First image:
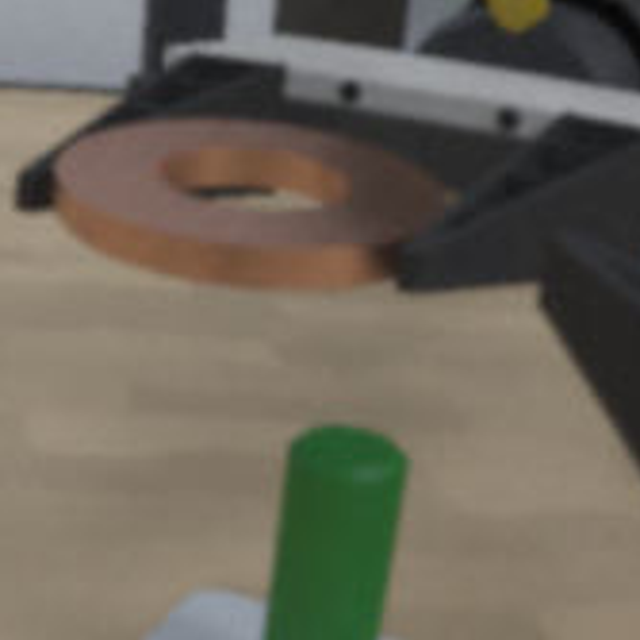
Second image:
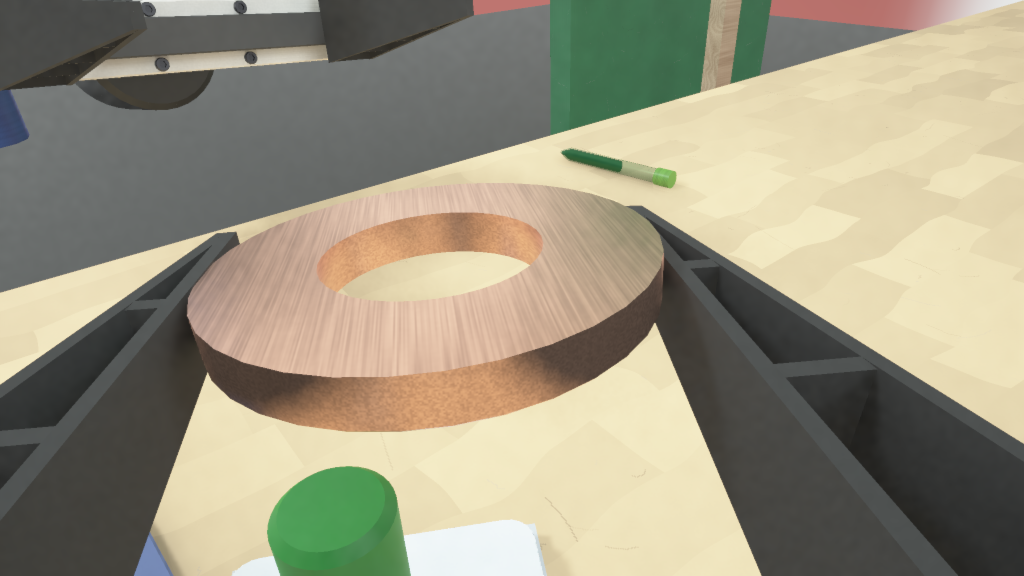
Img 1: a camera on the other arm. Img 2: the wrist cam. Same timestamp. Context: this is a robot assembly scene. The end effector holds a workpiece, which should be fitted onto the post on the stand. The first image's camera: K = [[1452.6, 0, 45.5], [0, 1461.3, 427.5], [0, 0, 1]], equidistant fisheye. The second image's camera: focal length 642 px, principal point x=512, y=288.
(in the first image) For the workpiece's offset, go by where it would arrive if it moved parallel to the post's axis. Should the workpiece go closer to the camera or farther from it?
Closer
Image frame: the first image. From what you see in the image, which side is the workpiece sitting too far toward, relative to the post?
The left
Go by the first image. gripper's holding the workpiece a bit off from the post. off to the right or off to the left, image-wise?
to the left
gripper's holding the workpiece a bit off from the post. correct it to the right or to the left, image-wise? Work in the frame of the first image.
to the right
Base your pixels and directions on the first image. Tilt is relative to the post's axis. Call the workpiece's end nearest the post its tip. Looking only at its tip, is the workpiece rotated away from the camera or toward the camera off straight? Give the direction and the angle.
Away from the camera, 6°
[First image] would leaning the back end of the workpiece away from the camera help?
yes
